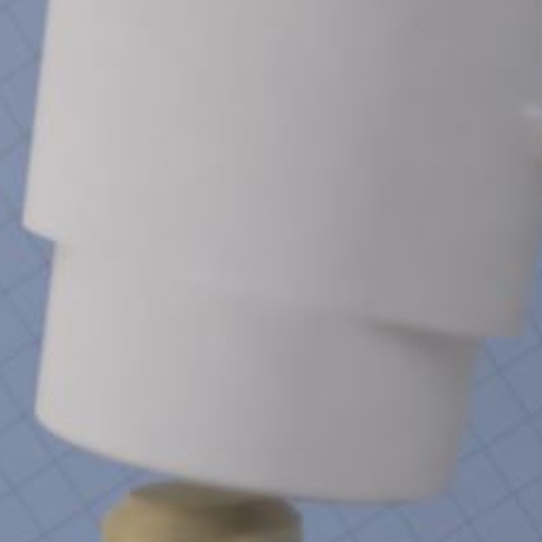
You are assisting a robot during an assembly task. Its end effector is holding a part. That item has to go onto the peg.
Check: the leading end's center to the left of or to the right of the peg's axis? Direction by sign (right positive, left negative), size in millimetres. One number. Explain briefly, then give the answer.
Leading end at (254, 447), peg at (203, 491)
Gap along the axis ≈ 2.6 mm
Pushed straight on, it lands at (256, 494)
Its miss has a component of 53.2 px right
Scale that way ≈ 19.46 px/mm
Offset = 53.2 / 19.46 = 2.7 mm
Final answer: 2.7
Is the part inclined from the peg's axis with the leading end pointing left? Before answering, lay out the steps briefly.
Leading end at (254, 447)
20 mm back along its center line: (316, 68)
If it were straight, that would be at (242, 57)
The difference has a component of 73.2 px right
At about 20.76 px/mm, that's 73.2 / 20.76 = 3.5 mm
Its rear end leans asin(3.5 / 20) = 10° that way, so its leading end points left
Final answer: Yes
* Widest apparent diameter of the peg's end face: 143 px
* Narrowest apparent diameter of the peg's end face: 26 px
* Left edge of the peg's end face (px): (130, 492)
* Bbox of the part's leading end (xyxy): [36, 397, 451, 506]
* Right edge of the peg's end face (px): (273, 490)
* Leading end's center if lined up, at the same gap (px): (201, 445)
